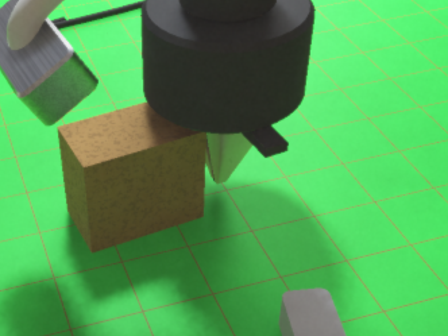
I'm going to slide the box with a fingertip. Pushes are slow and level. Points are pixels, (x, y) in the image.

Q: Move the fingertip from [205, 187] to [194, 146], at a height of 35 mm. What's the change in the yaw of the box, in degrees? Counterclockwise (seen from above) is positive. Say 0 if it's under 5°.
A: 37
